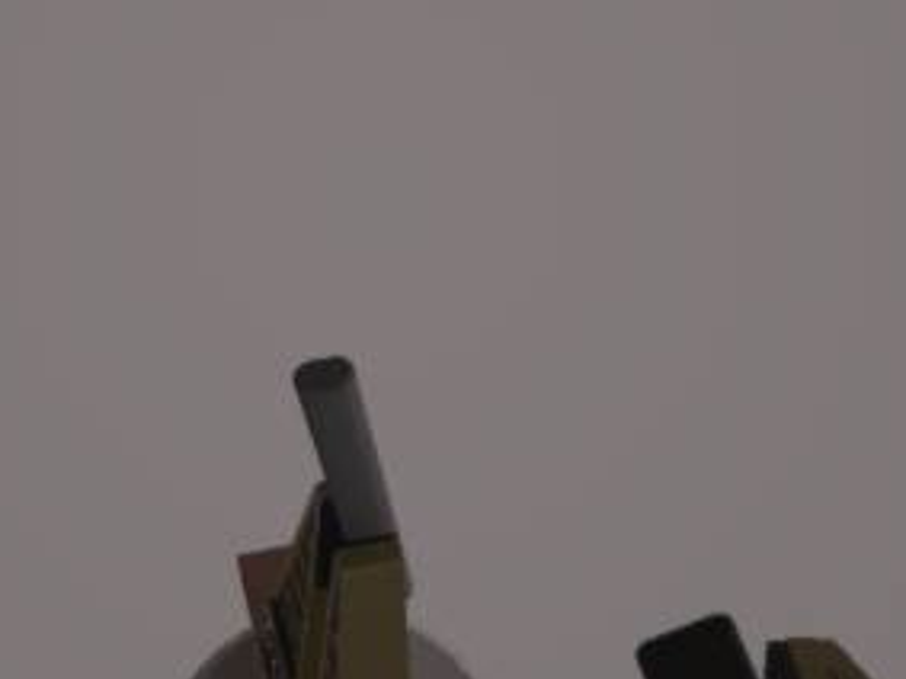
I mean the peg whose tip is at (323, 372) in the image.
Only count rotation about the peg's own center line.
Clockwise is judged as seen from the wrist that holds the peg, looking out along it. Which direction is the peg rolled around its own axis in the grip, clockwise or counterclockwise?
Counterclockwise
